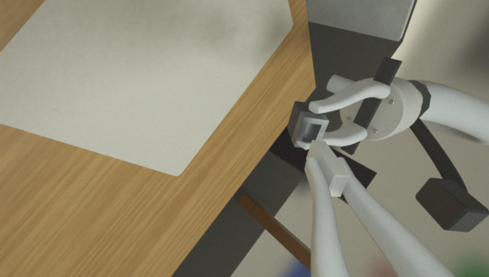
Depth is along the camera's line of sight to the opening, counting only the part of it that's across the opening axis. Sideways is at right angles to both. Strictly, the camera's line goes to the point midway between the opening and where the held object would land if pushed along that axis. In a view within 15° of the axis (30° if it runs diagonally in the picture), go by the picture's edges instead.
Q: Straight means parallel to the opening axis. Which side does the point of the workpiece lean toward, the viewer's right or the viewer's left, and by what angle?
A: The viewer's left, 3°
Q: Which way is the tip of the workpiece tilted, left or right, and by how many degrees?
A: Left, 3 degrees
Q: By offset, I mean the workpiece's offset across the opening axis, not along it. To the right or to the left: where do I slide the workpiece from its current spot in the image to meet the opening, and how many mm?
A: To the right, 2.8 mm
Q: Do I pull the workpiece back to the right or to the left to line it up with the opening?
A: right
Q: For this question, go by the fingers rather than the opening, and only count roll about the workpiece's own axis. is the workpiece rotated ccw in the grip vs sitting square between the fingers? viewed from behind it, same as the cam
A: no
